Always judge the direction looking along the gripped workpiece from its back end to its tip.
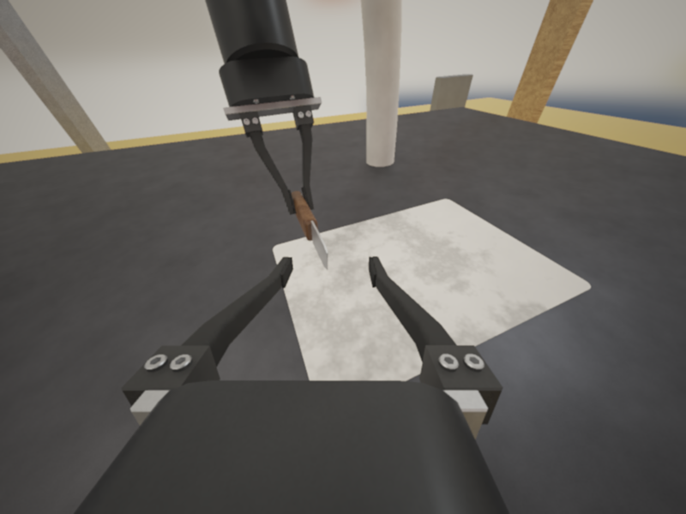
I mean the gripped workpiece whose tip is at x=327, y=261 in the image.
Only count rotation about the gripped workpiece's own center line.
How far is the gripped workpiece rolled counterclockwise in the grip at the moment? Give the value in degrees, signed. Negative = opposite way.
5
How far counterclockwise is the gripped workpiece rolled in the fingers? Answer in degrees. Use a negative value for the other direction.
5
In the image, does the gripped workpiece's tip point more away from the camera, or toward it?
toward
